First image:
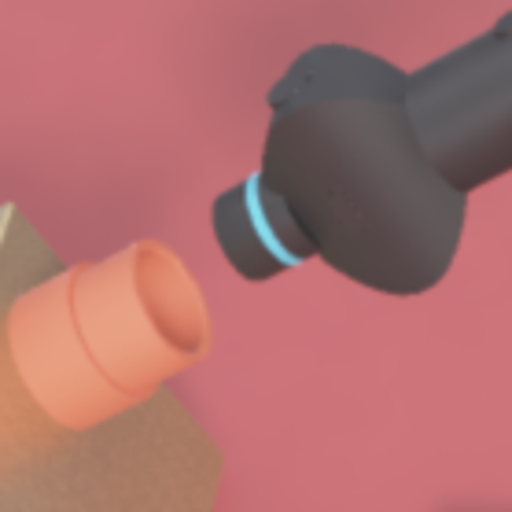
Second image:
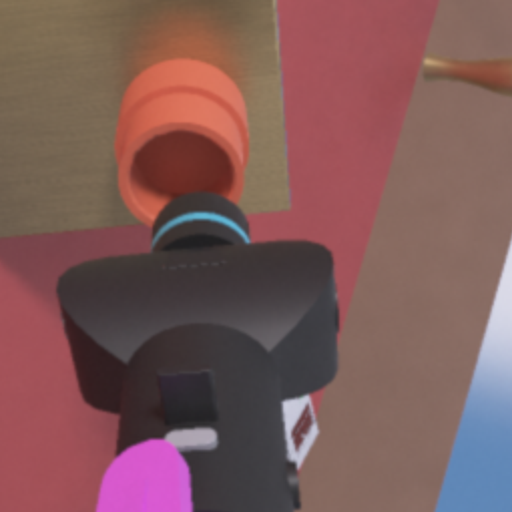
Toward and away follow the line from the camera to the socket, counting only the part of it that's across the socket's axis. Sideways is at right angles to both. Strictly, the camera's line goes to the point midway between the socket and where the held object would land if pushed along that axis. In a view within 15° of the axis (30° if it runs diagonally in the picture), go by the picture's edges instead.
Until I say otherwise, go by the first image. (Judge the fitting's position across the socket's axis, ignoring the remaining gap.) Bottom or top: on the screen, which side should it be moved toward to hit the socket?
bottom
